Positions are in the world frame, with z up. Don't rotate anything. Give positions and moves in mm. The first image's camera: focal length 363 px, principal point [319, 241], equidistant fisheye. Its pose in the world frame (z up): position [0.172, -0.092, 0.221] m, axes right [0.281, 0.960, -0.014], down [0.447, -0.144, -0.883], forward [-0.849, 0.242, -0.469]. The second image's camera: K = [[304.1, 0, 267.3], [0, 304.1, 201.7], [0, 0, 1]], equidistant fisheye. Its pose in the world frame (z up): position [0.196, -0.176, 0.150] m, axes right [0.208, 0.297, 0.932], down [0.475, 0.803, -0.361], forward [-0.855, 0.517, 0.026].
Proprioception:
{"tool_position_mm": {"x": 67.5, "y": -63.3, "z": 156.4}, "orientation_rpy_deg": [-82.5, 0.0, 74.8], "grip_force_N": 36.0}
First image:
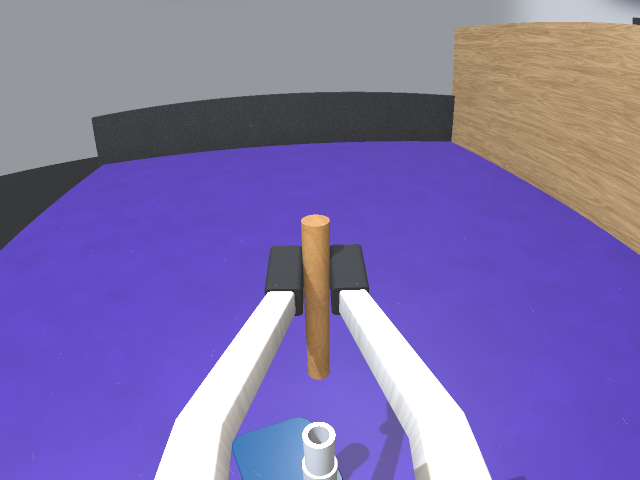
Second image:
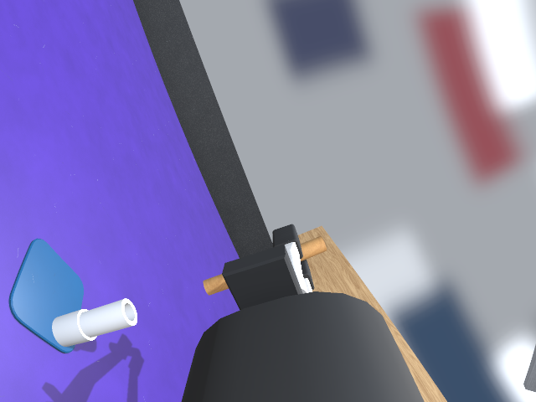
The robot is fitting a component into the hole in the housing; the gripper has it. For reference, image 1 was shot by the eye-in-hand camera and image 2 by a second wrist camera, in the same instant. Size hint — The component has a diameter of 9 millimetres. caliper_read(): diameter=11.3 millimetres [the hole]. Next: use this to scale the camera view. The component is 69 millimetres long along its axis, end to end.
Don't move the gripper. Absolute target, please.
{"x": 67.5, "y": -63.3, "z": 156.4}
